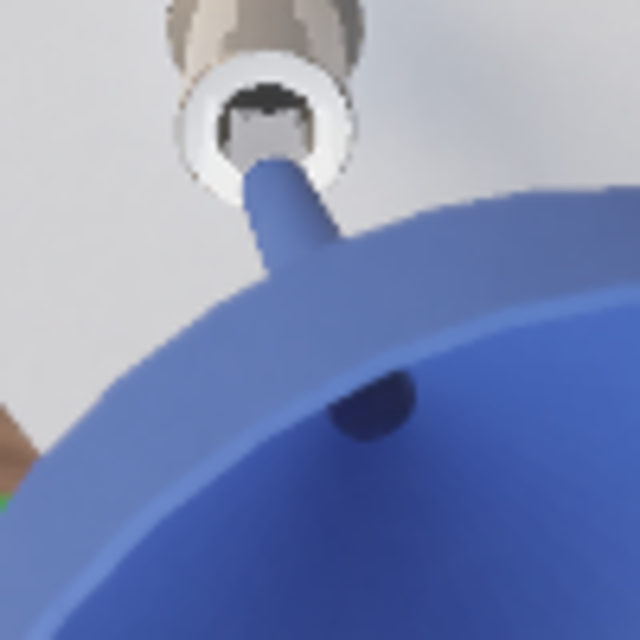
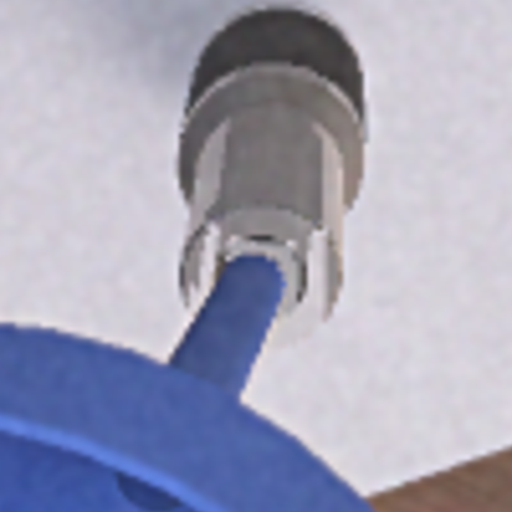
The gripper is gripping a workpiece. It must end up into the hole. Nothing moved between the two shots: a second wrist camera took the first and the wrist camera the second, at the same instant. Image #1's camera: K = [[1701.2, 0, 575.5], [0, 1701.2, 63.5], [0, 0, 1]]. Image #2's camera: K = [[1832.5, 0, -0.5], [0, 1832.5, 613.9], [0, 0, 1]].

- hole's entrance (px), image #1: (266, 131)
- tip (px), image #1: (275, 189)
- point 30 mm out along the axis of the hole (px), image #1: (266, 275)
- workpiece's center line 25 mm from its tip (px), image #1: (333, 316)
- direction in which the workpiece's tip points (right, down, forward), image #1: [-0.33, -0.30, 0.90]
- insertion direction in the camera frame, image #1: [-0.17, -0.31, 0.94]
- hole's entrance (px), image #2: (259, 279)
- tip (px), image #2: (253, 283)
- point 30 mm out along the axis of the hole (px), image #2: (246, 428)
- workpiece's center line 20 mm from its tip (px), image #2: (205, 377)
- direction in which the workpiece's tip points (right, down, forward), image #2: [0.31, -0.53, 0.79]
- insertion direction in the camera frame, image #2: [0.15, -0.56, 0.82]
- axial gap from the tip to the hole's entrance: 7.1 mm
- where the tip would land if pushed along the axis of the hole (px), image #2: (256, 253)
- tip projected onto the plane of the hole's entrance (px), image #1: (274, 159)
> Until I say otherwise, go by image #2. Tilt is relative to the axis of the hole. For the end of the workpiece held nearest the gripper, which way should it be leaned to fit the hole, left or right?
right
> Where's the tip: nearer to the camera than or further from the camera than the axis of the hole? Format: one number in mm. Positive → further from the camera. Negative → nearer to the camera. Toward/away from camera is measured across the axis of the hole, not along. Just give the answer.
-2.7
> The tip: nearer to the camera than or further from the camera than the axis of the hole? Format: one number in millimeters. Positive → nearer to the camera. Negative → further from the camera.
2.7
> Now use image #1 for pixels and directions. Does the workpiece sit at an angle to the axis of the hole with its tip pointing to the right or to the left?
left
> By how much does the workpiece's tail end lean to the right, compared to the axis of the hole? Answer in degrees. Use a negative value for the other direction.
9
